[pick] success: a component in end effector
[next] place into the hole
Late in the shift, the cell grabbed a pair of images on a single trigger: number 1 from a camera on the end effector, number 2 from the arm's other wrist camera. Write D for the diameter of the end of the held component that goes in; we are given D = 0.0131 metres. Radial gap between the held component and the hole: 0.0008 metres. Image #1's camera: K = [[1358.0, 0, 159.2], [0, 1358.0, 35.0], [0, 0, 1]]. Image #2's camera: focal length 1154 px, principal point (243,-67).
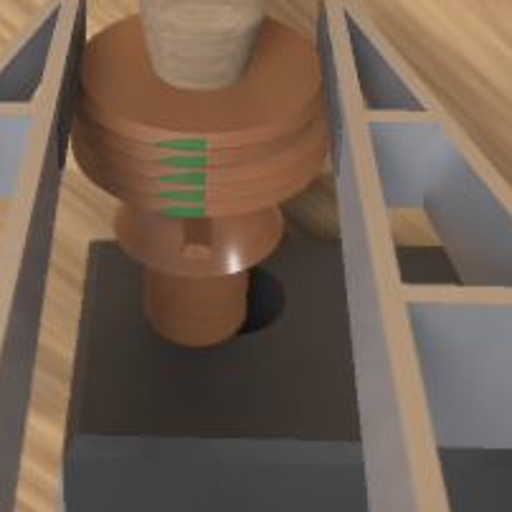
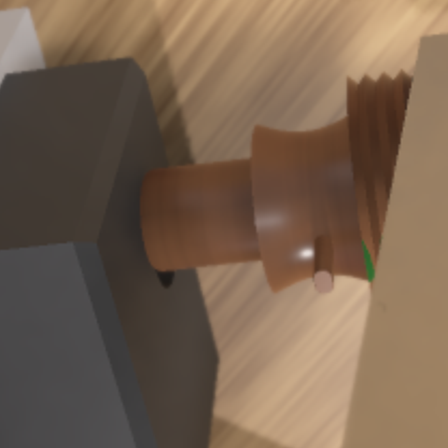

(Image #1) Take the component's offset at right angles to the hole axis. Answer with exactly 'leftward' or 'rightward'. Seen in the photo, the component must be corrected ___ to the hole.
rightward
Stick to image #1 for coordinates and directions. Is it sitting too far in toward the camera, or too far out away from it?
Too far in toward the camera
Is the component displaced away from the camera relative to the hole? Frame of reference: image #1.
No
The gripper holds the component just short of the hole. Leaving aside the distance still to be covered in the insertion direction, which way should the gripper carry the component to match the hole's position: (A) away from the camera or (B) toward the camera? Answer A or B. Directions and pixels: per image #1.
A
